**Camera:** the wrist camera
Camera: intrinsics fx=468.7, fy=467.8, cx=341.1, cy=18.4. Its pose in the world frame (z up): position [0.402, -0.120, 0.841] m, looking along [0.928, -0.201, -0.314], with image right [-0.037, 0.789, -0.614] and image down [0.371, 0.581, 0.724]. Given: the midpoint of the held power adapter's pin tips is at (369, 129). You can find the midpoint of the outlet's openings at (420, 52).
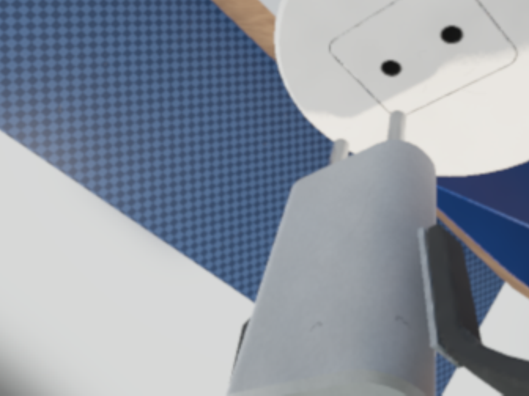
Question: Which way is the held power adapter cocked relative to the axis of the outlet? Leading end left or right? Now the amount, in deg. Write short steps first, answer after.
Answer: Leading end at (369, 129)
50 mm back along its center line: (333, 333)
If it were straight, that would be at (340, 338)
The difference has a component of 6.7 px left
At about 5.76 px/mm, that's 6.7 / 5.76 = 1.2 mm
Its back end leans asin(1.2 / 50) = 1° that way, so its leading end points right
Answer: 1° right
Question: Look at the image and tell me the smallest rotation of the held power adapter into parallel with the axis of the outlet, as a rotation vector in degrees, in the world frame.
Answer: [-1, 1, -1]
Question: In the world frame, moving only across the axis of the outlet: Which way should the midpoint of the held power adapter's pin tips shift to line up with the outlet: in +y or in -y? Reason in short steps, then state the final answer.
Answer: Move right ≈ 11.6 mm, along [-0.12, 0.85, -0.51]
Move away from the camera ≈ -18.4 mm, along [0.82, 0.38, 0.44]
y: 11.6 × 0.85 + -18.4 × 0.38 = 2.9 mm
Answer: +y
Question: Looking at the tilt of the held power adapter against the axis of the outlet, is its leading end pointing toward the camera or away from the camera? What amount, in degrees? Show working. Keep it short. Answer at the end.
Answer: Leading end at (369, 129)
50 mm back along its center line: (333, 333)
If it were straight, that would be at (340, 338)
The difference has a component of 4.2 px toward the camera
At about 2.71 px/mm, that's 4.2 / 2.71 = 1.5 mm
Its back end leans asin(1.5 / 50) = 2° that way, so its leading end points away from the camera
Answer: 2° away
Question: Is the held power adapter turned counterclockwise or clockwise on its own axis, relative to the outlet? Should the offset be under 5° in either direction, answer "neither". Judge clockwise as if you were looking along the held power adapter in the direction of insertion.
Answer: neither
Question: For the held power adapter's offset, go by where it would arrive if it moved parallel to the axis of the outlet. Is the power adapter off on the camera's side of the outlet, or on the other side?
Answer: the other side
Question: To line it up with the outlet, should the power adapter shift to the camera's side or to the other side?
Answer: the camera's side
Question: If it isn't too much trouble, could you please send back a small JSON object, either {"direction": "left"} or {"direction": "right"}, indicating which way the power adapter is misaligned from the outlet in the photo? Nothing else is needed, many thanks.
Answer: {"direction": "left"}
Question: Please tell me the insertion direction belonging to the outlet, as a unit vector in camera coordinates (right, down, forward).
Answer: [0.15, -0.54, 0.83]
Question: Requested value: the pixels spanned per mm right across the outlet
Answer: 3.9
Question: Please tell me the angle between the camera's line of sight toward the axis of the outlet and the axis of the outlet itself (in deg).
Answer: 36
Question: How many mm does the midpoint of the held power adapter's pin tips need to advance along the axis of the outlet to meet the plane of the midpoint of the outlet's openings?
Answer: 11.2 mm
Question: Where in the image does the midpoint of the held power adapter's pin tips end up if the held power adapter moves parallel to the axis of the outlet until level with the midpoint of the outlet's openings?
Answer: (373, 100)
